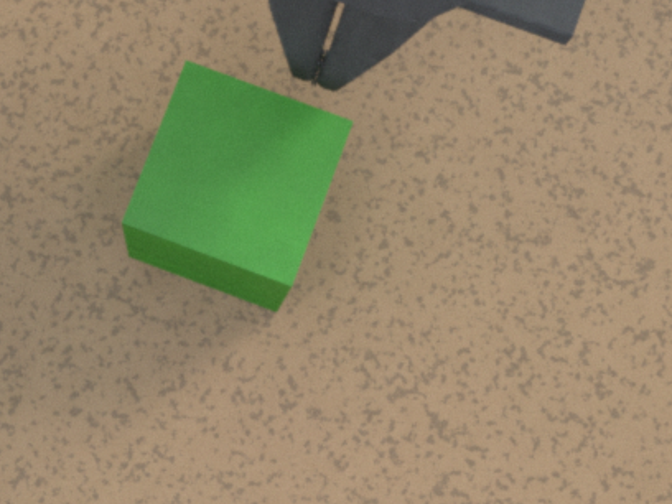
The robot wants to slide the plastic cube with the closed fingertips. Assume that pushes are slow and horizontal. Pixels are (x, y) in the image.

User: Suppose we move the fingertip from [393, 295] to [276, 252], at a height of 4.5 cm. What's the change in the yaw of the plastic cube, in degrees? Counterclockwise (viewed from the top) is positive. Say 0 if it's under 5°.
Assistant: -15
